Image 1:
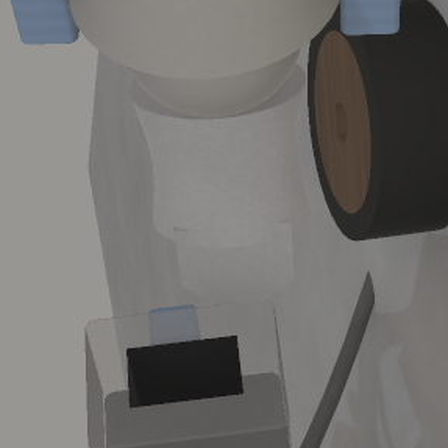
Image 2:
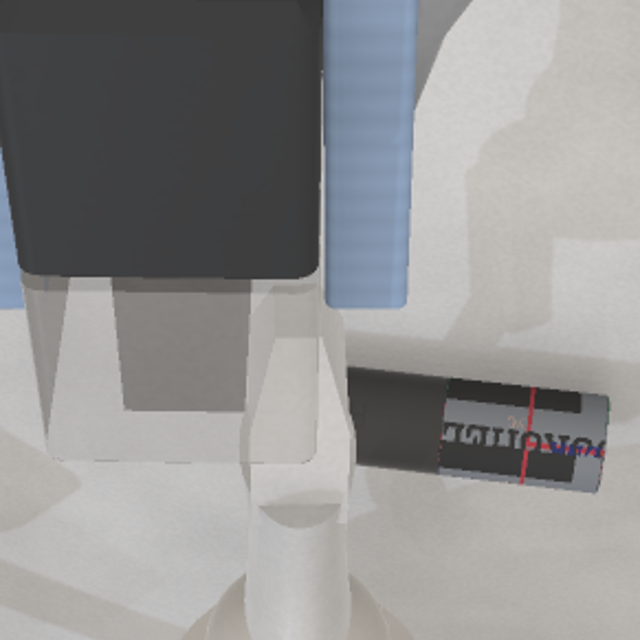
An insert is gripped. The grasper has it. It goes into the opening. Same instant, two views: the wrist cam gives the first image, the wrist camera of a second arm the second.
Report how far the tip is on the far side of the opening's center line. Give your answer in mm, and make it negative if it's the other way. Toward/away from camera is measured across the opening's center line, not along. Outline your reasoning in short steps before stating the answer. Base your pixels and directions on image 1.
Image 1: tip at (241, 291), opening at (184, 371)
Image 2: tip at (297, 310), opening at (190, 342)
Let g be the gap along the axis, d the offset away from image 1's camera, and s the offset to the right in image 1
s ≈ 10.2 mm
In image 1 it looks 10.1 mm out along the axis: 0.54 g + 0.84 d - 0.04 s = 10.1
In image 2 it looks -2.4 mm out along the axis: 0.71 g + 0.1 d - 0.7 s = -2.4
Solving: g = 5.4 mm, d = 9.0 mm
Answer: +9.0
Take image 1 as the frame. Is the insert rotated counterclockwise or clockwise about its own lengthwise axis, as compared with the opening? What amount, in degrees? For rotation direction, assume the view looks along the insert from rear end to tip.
clockwise, 3 degrees
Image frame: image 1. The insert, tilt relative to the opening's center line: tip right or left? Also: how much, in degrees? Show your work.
Tip at (241, 291)
50 mm back along its center line: (214, 55)
If it were straight, that would be at (214, 55)
The difference has a component of 0.0 px left
At about 8.13 px/mm, that's 0.0 / 8.13 = 0.0 mm
Its rear end leans asin(0.0 / 50) = 0° that way
Answer: 0 degrees
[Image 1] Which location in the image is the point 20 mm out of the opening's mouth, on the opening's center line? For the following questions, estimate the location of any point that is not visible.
(169, 293)
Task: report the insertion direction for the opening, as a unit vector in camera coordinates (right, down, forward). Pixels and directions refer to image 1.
[0.04, 0.64, 0.77]
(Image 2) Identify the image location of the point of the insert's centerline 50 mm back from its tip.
(297, 626)
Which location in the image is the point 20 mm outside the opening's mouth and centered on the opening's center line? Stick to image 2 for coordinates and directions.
(199, 488)
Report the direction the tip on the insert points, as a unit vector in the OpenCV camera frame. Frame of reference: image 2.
[0.00, -0.65, -0.76]
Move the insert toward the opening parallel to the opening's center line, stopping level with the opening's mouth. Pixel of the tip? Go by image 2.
(297, 268)
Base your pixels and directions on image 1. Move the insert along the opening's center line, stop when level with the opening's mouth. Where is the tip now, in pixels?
(243, 311)
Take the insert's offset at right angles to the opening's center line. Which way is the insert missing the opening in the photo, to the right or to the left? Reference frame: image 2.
It's missing it to the right.
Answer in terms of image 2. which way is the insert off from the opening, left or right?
right
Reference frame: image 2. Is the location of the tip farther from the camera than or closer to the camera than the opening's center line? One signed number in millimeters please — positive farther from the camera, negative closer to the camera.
+9.3
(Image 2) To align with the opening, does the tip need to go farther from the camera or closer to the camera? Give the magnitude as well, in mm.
closer, 9.3 mm
